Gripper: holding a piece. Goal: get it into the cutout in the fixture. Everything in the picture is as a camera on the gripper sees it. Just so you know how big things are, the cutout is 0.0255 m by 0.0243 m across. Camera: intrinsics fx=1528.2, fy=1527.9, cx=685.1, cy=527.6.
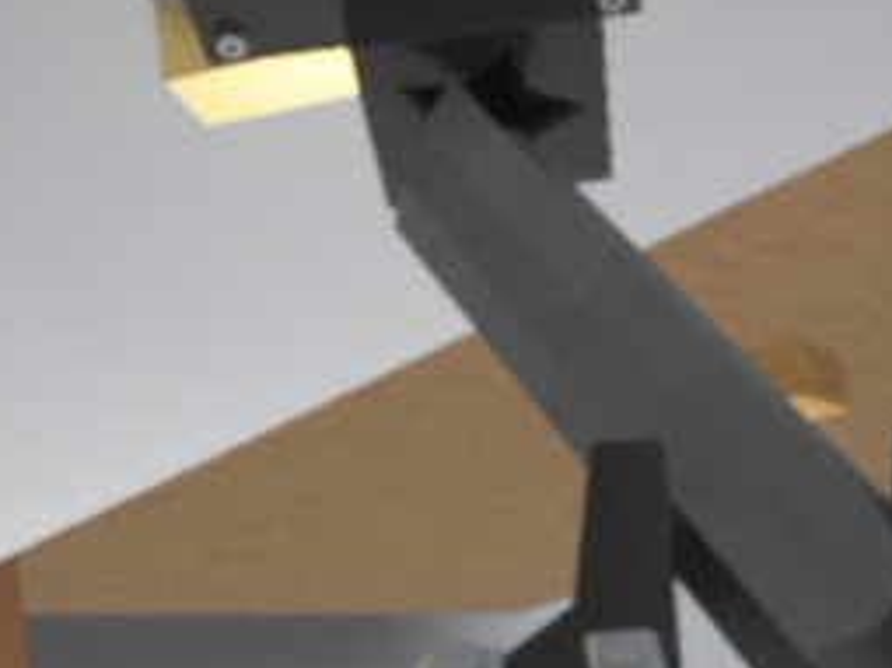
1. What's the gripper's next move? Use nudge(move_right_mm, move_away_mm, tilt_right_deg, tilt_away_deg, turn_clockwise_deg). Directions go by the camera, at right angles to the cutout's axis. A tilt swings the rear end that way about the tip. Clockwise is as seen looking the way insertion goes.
nudge(7.4, -1.2, -20, 17, 0)
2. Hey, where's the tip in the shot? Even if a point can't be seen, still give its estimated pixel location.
(445, 160)
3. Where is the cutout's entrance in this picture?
(489, 119)
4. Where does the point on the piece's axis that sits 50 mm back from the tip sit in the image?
(602, 335)
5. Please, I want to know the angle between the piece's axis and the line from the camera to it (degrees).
35°
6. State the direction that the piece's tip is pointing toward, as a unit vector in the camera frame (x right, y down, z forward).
[-0.50, -0.60, 0.62]
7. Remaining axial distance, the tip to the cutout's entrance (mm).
6 mm
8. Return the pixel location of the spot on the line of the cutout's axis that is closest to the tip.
(494, 149)
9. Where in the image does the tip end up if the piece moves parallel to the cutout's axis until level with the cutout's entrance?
(441, 131)
